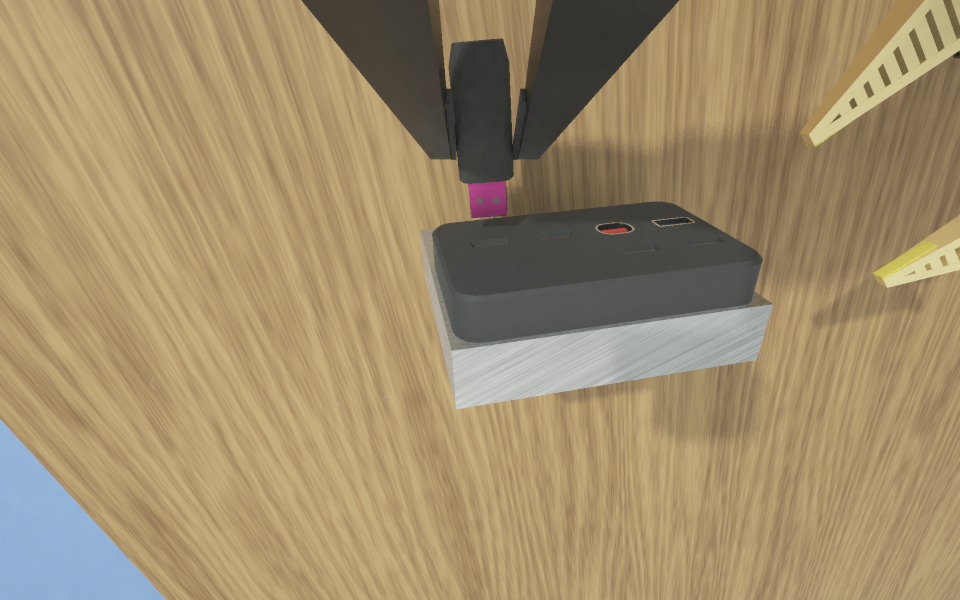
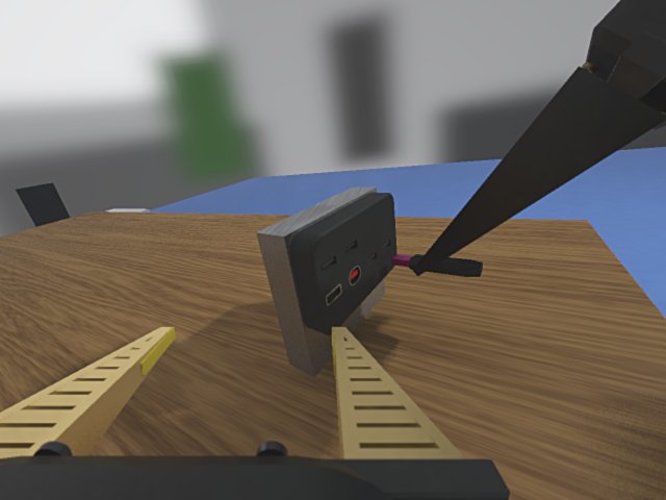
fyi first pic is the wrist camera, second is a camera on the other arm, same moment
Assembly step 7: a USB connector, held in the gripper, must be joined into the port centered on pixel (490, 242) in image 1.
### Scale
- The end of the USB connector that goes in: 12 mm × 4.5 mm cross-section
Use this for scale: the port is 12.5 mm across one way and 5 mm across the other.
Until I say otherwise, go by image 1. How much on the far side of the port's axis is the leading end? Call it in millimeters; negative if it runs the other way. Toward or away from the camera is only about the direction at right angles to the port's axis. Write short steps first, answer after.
Image 1: leading end at [489, 214], port at [490, 242]
Image 2: leading end at [395, 259], port at [386, 246]
Let g be the gap along the axis, d the offset away from image 1's camera, and s the offset to the right in image 1
s ≈ -0.1 mm
In image 1 it looks 9.1 mm out along the axis: 0.92 g + 0.39 d = 9.1
In image 2 it looks 8.2 mm across the axis (down is positive): 0.97 d + 0.26 s = 8.2
Solving: g = 6.3 mm, d = 8.5 mm
=> +8.5
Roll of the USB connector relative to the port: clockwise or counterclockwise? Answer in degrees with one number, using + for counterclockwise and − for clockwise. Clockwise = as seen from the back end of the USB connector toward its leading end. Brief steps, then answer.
Across its leading end, its midline runs from [471, 215] to [507, 213]
Matched to the port, that would run from [471, 217] to [506, 211]
So it's rolled about 11° clockwise
=> -11
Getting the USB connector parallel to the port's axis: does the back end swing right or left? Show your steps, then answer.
Leading end at [489, 214]
50 mm back along its center line: [477, 45]
If it were straight, that would be at [484, 44]
The difference has a component of 7.2 px left
At about 3.59 px/mm, that's 7.2 / 3.59 = 2.0 mm
Its back end leans asin(2.0 / 50) = 2° that way, so its leading end points right
=> right
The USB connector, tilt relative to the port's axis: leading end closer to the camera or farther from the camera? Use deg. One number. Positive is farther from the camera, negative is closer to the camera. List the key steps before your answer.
If it were straight, the USB connector would be seen about 70° from end-on
It's seen about 68° from end-on
Its back end leans 70 - 68 = 2° closer to the camera, so its leading end points farther from the camera
=> +2
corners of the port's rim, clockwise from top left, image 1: [469, 241], [507, 237], [511, 243], [472, 247]
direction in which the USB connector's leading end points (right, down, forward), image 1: [0.08, 0.85, 0.51]
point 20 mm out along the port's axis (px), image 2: [415, 250]
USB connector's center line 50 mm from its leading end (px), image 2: [479, 269]
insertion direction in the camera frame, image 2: [-0.79, -0.11, 0.61]
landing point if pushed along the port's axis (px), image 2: [386, 258]
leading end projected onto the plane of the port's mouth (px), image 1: [489, 232]
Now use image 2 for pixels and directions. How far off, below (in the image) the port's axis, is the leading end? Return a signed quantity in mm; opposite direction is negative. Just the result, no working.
+8.2
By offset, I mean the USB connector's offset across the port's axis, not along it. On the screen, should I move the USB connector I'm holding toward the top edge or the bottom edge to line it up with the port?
top
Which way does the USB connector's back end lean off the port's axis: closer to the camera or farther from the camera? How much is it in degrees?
farther, 2°
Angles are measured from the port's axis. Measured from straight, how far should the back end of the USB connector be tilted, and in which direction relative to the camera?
2°, toward the camera
